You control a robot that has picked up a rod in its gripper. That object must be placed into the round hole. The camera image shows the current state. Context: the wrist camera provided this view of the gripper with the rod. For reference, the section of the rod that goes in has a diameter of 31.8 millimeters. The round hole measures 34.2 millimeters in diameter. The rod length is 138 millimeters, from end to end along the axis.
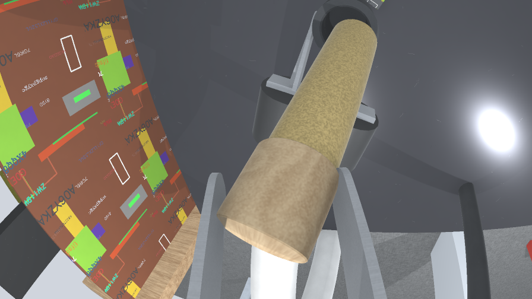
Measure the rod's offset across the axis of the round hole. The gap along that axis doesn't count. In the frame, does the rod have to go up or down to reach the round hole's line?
It has to go up in the frame.
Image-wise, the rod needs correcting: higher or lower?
Higher
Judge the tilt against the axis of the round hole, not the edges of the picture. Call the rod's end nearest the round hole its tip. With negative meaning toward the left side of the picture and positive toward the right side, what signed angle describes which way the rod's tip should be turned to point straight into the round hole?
-8.5°
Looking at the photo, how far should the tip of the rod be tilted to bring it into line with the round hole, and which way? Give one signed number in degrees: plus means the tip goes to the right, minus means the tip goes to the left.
-8.5°
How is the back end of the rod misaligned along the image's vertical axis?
Tilted down
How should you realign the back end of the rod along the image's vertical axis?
Tilt it up
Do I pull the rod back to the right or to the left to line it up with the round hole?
left
